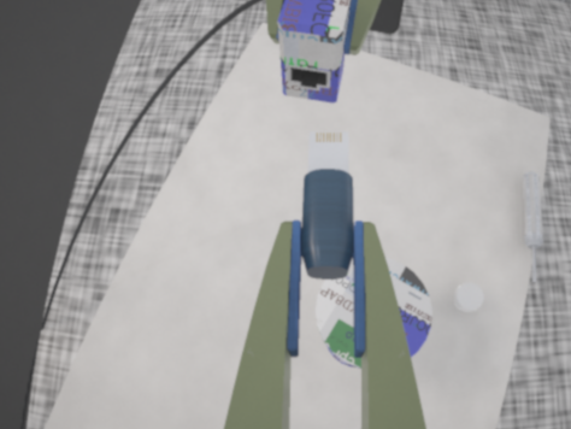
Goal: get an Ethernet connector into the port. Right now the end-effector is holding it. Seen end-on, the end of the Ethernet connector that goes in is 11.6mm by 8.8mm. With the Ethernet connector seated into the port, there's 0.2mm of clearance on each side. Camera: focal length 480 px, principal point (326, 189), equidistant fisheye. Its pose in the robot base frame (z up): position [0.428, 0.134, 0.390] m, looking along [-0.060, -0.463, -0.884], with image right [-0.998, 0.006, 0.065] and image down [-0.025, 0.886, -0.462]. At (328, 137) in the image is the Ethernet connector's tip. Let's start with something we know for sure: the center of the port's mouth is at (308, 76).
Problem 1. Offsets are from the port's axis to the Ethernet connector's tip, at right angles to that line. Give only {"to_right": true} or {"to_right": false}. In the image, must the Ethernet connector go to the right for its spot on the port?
{"to_right": false}
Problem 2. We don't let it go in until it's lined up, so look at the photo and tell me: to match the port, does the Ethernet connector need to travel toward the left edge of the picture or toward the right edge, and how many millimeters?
Toward the left edge, 10.4 mm
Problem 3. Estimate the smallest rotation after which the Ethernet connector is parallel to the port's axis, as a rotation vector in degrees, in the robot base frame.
[-5, 0, -9]
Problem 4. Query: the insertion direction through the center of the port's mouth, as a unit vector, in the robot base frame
[-0.18, -0.98, 0.06]
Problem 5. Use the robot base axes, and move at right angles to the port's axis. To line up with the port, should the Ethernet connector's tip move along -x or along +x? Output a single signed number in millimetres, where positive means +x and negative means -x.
10.3
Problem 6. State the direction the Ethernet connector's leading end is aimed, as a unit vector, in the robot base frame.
[-0.02, -1.00, -0.04]
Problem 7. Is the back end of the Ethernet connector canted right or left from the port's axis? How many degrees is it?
Right, 9 degrees
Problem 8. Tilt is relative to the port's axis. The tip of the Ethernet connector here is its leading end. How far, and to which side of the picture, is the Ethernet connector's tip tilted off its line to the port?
9° to the left
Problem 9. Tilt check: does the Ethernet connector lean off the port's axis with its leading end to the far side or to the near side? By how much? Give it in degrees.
Far side, 6 degrees
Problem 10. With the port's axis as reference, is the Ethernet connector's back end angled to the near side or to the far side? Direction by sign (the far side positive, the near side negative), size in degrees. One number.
-6
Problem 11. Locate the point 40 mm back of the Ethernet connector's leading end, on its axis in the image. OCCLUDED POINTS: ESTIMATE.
(327, 261)
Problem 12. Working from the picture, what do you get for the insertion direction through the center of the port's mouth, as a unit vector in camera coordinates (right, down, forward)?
[0.17, -0.89, 0.41]
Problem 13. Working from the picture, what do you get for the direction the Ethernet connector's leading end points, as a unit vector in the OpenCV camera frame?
[0.01, -0.87, 0.49]
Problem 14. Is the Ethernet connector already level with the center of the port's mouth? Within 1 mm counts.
No
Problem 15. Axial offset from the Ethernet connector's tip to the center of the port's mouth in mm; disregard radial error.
21.7 mm
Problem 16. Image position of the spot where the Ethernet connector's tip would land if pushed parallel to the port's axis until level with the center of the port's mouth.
(340, 82)
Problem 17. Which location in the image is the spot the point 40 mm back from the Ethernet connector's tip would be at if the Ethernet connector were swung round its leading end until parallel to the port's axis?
(303, 263)
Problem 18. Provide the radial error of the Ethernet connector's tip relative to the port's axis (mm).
10.5 mm
